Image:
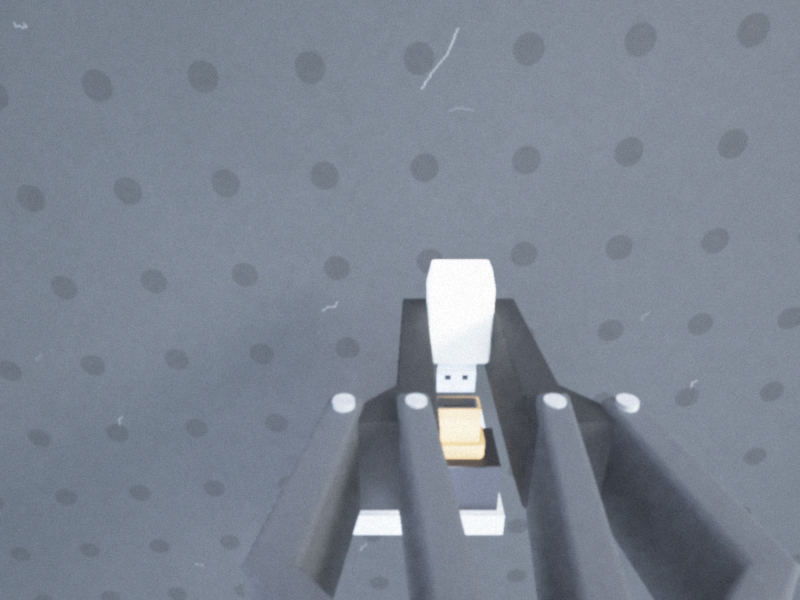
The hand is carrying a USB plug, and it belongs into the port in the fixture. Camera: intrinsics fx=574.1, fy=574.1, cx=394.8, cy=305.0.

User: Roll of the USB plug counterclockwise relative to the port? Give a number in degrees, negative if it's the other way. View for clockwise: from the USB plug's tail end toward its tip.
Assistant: 0

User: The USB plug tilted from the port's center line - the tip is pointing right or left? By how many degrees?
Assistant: 0°

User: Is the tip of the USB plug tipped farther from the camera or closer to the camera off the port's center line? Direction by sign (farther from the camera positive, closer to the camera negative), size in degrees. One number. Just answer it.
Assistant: 0

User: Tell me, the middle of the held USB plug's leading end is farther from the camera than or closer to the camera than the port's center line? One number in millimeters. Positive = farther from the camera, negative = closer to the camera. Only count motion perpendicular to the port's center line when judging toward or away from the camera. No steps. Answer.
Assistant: -5.4
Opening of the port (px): (456, 402)
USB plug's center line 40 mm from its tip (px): (461, 270)
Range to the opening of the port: 19.2 cm
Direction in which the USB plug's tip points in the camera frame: [0.00, 0.89, 0.45]
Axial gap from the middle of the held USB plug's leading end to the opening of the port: 9.3 mm
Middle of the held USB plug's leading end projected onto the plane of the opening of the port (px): (453, 412)
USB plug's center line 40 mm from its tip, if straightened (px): (461, 270)
